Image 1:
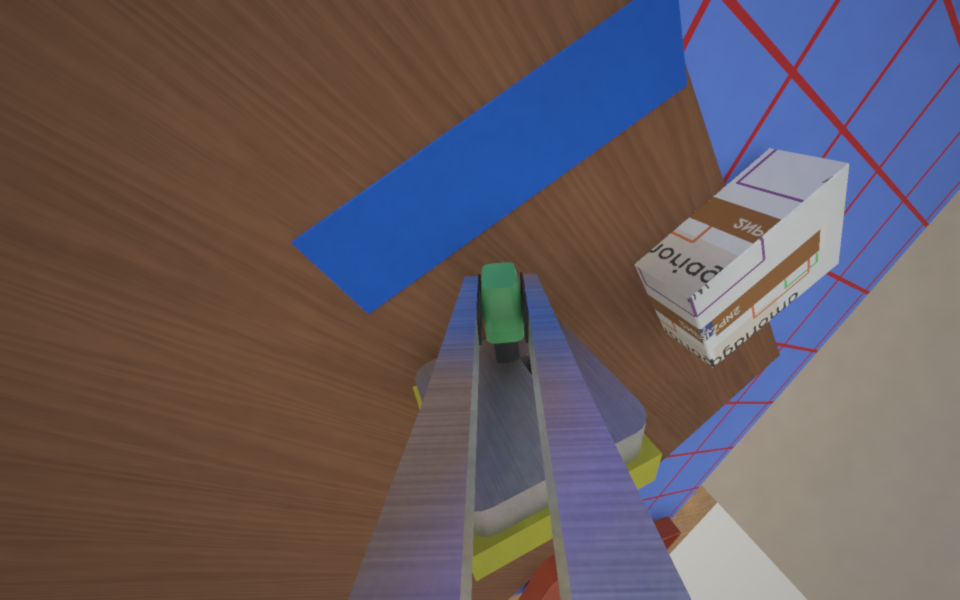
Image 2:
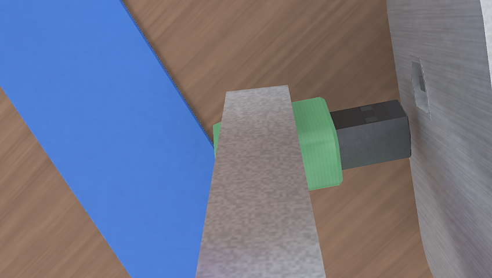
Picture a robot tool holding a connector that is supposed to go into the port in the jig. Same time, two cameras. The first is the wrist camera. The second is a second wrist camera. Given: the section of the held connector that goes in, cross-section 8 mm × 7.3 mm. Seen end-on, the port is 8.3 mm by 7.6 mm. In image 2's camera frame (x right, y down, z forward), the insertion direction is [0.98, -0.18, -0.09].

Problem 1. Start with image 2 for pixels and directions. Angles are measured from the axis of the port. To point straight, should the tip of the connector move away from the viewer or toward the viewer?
toward

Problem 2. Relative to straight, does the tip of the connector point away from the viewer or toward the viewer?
away

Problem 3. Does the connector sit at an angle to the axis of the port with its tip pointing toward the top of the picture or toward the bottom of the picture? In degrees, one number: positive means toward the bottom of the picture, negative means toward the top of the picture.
0

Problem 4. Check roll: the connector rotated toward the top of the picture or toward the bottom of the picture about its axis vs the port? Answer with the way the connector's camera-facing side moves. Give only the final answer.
Down

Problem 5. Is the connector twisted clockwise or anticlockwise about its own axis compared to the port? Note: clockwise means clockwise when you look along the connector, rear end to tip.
Clockwise

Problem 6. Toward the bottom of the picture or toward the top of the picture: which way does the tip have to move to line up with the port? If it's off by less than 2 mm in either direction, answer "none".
Up

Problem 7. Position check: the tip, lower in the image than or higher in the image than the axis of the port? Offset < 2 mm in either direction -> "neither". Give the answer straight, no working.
Lower

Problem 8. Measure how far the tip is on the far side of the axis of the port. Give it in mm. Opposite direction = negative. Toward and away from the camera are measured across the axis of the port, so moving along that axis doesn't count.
6.9

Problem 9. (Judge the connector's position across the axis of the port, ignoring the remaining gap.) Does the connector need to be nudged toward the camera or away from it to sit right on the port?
Toward it
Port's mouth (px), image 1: (535, 361)
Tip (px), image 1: (507, 353)
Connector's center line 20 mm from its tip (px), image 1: (502, 307)
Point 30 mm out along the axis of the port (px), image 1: (529, 285)
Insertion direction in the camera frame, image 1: [0.13, 0.81, 0.58]
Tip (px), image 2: (404, 125)
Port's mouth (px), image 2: (419, 86)
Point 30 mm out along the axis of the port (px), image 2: (230, 121)
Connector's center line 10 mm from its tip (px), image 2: (344, 137)
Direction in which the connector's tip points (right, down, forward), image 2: [0.98, -0.19, -0.04]
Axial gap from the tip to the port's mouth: 2.2 mm
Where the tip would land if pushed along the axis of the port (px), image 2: (417, 123)
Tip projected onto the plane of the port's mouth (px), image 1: (508, 358)

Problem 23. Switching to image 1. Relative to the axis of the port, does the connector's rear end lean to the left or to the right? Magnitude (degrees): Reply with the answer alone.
1 degree right
